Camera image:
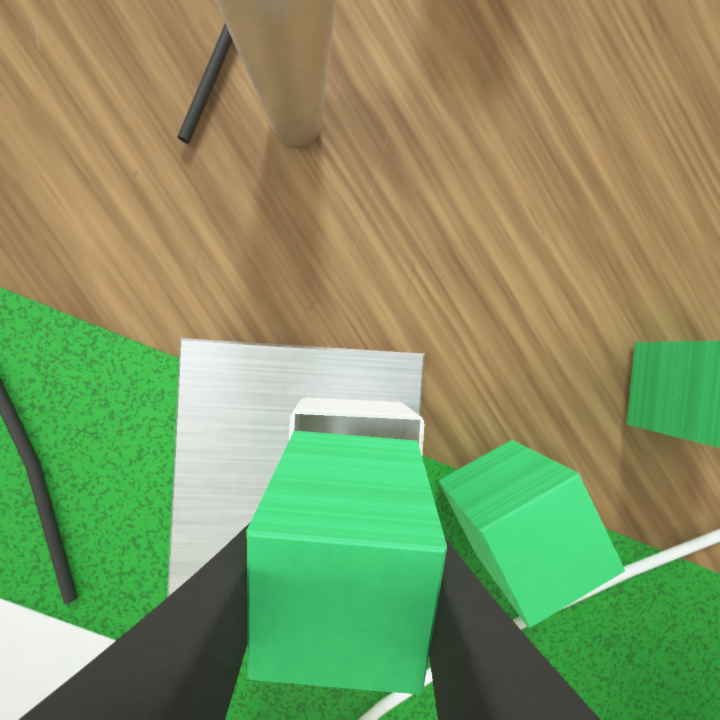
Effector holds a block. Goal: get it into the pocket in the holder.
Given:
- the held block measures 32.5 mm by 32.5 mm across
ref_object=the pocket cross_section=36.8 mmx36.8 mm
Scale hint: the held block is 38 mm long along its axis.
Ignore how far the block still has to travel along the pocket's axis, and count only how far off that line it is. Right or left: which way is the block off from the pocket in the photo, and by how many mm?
Left, 1.4 mm
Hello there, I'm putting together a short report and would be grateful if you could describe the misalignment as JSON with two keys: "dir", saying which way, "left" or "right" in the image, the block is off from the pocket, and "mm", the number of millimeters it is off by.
{"dir": "left", "mm": 1.4}
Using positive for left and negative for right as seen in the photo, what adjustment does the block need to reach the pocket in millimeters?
-1.4 mm
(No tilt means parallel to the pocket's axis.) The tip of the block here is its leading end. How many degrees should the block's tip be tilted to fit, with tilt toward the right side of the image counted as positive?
-8°
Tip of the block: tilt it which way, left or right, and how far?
8° to the left
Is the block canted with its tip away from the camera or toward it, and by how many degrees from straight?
Tip toward the camera, 11°
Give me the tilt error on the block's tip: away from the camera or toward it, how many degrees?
Toward the camera, 11°
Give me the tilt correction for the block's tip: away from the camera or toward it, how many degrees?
Away from the camera, 11°
